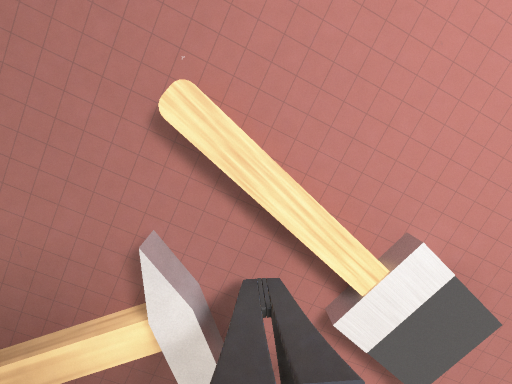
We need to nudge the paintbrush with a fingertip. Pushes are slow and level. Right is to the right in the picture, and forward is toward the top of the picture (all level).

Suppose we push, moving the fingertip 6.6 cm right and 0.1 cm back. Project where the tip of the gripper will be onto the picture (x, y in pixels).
(390, 278)

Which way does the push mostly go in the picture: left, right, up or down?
right

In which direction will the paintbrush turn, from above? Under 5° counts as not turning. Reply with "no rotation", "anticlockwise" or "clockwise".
no rotation

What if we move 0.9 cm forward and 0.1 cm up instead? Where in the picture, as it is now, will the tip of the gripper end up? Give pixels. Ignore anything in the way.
(261, 265)
